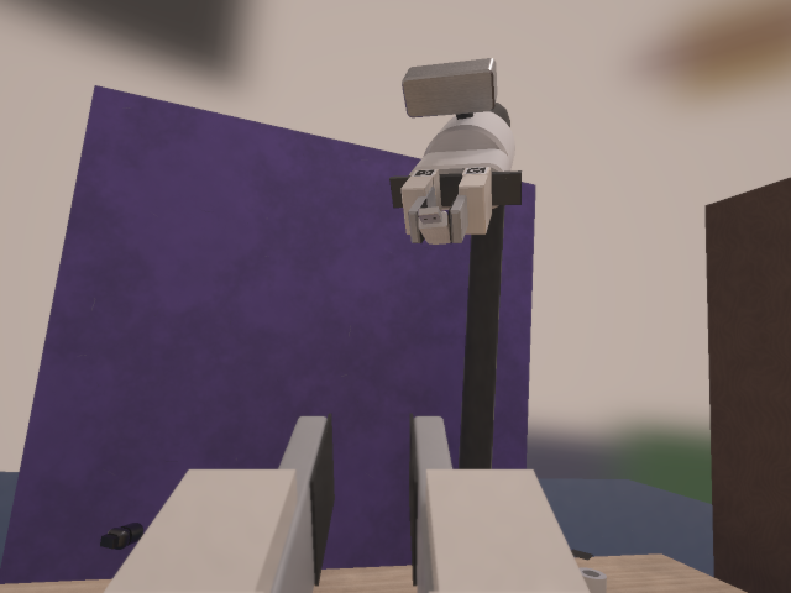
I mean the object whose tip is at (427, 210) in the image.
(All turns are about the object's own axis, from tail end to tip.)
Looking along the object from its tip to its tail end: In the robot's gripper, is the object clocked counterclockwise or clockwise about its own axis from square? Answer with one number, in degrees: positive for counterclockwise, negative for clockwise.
5
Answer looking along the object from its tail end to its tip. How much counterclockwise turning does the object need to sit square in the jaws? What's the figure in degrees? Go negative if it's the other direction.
5
